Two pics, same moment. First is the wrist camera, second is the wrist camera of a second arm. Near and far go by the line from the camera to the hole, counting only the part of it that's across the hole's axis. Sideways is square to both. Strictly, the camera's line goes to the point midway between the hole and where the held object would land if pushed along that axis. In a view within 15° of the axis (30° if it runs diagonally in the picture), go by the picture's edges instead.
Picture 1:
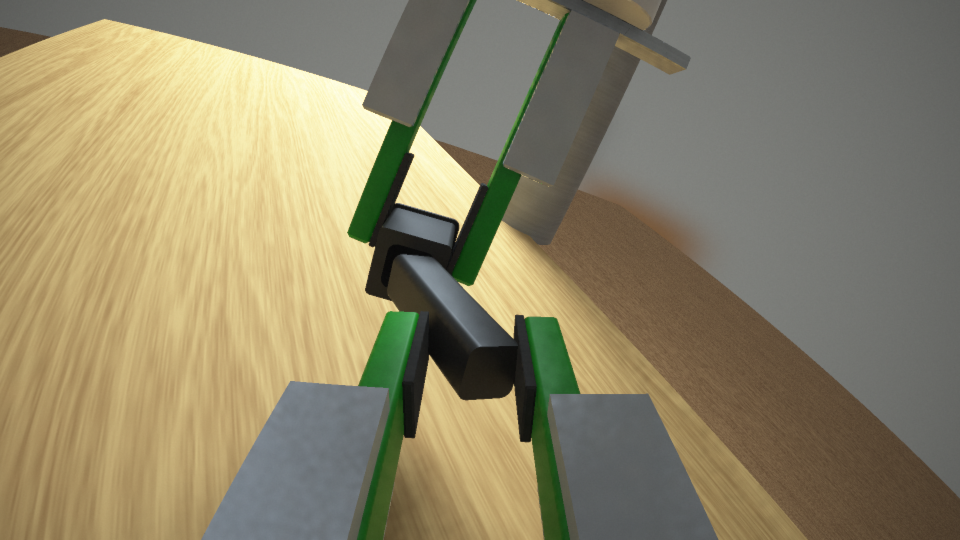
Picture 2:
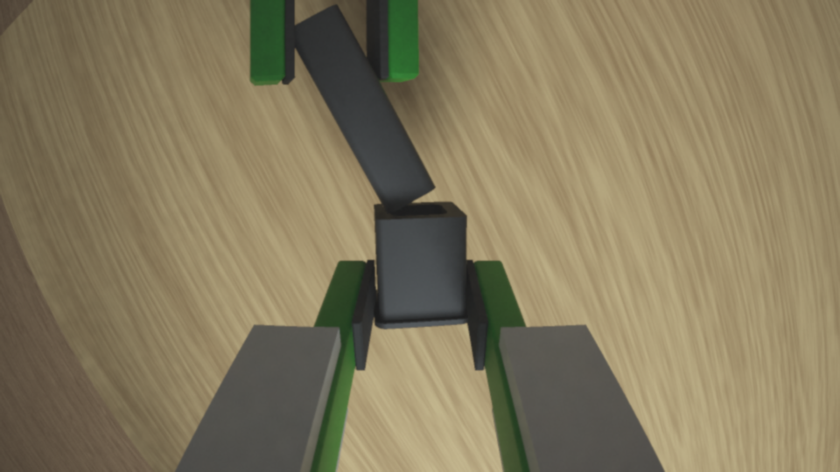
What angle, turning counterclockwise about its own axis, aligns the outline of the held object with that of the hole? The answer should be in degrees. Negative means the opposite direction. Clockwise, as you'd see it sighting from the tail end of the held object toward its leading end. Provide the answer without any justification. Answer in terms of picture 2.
-2
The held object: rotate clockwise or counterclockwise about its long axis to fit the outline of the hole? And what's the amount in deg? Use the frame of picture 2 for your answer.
2 degrees clockwise
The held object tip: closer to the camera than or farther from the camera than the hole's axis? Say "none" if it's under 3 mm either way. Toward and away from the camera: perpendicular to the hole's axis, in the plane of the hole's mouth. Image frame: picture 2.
none
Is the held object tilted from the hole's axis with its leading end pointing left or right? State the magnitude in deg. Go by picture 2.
27 degrees right
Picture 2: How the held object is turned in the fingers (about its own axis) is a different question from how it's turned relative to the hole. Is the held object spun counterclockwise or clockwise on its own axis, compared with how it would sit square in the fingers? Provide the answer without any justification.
clockwise
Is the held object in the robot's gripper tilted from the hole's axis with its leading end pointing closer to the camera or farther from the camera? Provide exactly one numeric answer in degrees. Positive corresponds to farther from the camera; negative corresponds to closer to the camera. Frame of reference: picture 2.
5
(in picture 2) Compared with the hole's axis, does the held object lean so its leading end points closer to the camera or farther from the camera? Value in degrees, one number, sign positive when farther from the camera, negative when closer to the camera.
5
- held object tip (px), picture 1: [411, 277]
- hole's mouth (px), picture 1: [407, 270]
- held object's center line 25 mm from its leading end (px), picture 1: [441, 312]
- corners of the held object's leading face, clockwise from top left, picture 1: [394, 253], [438, 257], [428, 299], [385, 297]
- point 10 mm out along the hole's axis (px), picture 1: [403, 281]
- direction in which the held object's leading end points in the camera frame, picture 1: [-0.44, -0.40, 0.80]
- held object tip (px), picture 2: [409, 196]
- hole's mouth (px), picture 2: [417, 209]
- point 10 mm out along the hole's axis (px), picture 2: [416, 175]
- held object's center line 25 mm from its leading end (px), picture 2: [367, 119]
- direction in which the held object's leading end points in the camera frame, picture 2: [0.46, 0.84, 0.29]
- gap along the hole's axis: 4 mm
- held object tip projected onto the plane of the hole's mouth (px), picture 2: [409, 209]
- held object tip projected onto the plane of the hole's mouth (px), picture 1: [413, 273]
